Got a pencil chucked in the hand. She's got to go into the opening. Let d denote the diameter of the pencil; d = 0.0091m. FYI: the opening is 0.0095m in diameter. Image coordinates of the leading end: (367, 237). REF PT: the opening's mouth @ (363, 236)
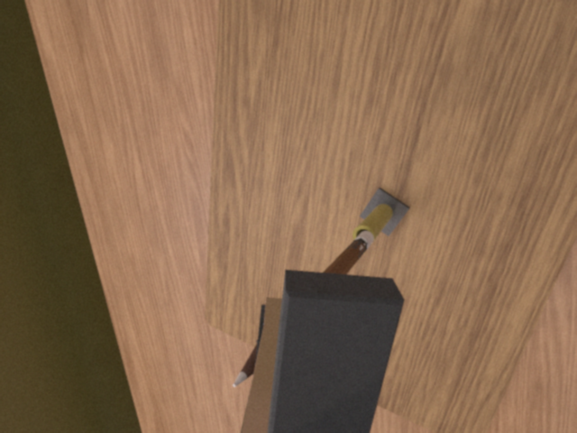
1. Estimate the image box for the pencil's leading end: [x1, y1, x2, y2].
[361, 232, 372, 243]
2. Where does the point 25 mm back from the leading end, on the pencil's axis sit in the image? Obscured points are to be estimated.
(354, 251)
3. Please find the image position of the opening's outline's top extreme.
(363, 229)
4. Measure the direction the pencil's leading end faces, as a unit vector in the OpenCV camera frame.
[0.47, -0.28, 0.84]
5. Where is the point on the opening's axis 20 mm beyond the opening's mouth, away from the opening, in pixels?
(354, 247)
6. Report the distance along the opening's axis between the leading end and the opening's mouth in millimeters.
3.1 mm
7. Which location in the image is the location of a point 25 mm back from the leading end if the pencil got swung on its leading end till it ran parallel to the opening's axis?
(355, 251)
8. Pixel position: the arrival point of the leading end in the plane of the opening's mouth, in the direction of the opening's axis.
(368, 236)
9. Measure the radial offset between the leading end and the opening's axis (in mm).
3.1 mm
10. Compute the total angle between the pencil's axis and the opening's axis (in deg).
2°
